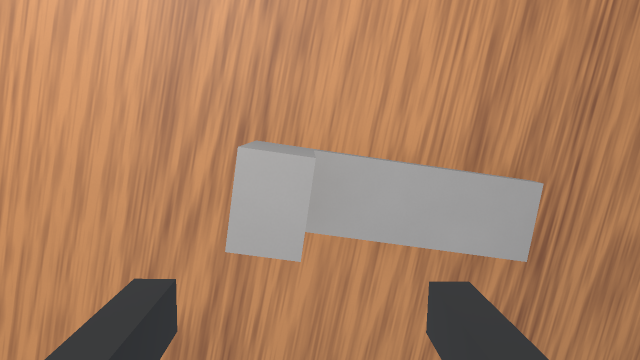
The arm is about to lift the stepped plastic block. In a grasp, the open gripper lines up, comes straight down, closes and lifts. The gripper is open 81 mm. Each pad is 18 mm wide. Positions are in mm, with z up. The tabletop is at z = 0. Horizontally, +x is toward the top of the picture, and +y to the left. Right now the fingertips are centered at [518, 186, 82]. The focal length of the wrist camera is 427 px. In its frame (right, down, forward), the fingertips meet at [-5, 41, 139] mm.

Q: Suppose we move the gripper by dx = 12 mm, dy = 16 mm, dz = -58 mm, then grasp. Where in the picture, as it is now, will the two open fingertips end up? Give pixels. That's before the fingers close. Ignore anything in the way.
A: [180, 225] and [358, 228]

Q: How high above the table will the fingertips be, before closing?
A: 24 mm

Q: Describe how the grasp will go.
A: It's held firmly, and lifts cleanly.
